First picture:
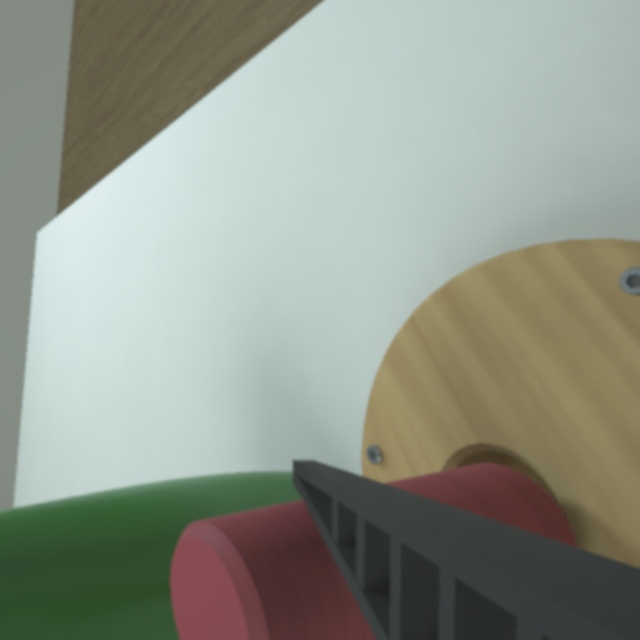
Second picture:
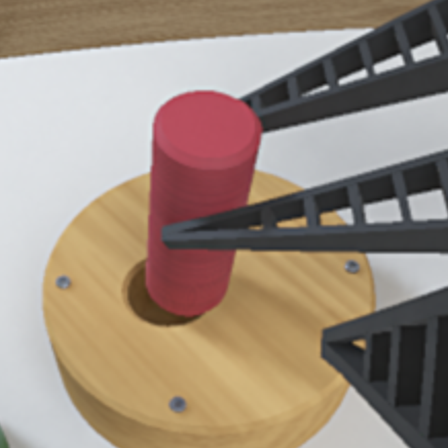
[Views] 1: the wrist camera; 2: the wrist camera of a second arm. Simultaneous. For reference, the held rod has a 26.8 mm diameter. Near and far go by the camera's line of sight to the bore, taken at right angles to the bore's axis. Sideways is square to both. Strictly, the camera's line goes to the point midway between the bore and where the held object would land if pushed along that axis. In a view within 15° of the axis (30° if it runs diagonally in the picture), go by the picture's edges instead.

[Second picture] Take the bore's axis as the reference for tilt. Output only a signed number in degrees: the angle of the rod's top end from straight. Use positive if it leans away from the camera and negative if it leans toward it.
-6
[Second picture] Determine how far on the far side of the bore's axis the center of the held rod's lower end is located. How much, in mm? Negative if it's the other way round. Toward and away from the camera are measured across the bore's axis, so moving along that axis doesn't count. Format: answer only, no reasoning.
-0.1
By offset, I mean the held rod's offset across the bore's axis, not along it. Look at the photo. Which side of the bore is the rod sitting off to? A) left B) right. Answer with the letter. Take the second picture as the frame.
B
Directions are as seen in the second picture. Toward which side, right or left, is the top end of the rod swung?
right
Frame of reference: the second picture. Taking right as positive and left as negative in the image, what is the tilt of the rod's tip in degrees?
-4°
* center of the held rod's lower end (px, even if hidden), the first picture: (511, 529)
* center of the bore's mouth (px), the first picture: (496, 516)
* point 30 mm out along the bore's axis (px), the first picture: (391, 522)
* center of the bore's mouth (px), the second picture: (168, 289)
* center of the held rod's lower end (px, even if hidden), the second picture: (186, 282)
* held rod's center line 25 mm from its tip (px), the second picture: (192, 239)
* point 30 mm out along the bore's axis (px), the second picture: (166, 229)
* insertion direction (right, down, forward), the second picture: [0.08, 0.69, 0.72]
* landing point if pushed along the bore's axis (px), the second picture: (186, 289)
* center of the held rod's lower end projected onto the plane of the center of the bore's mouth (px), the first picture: (524, 528)
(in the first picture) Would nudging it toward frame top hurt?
No
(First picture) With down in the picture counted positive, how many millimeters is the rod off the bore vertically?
2.7 mm
